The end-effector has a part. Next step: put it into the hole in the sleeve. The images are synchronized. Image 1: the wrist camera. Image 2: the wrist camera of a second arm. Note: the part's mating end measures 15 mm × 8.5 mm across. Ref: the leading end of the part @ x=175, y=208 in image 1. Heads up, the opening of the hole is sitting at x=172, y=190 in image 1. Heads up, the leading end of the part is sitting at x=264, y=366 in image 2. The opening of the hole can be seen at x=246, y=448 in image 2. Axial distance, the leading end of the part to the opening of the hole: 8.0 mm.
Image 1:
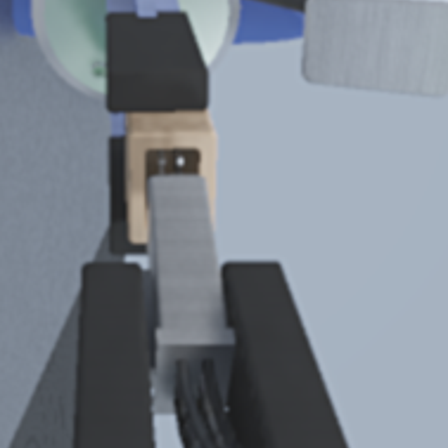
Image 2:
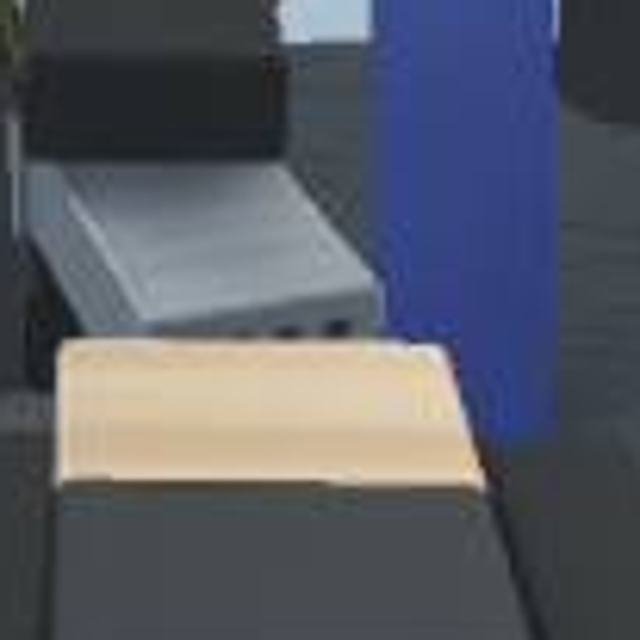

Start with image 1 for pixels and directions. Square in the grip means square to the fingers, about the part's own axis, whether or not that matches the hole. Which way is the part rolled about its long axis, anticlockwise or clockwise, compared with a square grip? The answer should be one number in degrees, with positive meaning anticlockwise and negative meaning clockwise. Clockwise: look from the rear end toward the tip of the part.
0.1
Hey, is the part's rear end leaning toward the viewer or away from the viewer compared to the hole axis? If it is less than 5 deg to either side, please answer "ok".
away
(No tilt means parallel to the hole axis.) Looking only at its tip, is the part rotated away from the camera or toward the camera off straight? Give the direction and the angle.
Toward the camera, 16.6°
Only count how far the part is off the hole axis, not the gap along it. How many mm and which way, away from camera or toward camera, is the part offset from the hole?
1.7 mm toward the camera.
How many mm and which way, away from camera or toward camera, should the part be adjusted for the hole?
1.7 mm away from the camera.
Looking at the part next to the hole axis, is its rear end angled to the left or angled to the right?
left
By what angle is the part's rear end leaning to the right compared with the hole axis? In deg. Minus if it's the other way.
-3.0
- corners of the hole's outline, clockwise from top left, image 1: x=143, y=148, x=201, y=147, x=199, y=230, x=144, y=231
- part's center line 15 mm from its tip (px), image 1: x=183, y=294
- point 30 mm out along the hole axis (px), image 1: x=193, y=316
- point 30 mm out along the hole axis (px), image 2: x=213, y=177
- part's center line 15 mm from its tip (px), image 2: x=179, y=238
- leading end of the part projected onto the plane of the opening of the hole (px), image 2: x=277, y=452
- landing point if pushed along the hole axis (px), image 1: x=170, y=181
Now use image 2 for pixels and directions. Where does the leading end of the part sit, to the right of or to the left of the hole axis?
right
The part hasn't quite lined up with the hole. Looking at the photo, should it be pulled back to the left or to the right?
It should be pulled back to the left.
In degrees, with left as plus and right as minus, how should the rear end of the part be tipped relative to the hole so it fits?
-16.8°
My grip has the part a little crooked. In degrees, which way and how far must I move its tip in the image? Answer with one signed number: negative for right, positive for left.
16.8°
